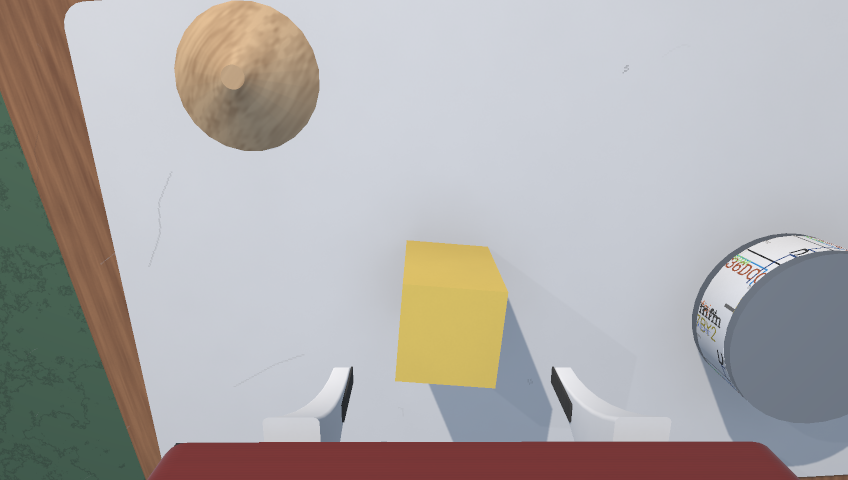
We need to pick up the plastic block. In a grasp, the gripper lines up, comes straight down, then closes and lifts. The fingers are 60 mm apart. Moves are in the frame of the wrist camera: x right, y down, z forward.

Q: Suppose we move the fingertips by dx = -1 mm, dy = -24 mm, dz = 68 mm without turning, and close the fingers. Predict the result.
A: It's held firmly, and lifts cleanly.

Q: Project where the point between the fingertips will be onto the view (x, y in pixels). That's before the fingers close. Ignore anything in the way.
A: [442, 278]
